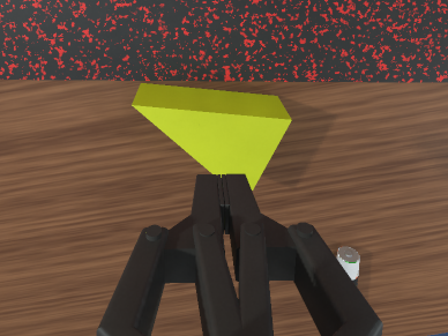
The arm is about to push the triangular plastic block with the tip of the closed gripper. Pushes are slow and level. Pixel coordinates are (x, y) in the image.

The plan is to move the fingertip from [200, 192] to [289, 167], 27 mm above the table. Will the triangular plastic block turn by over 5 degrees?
Yes
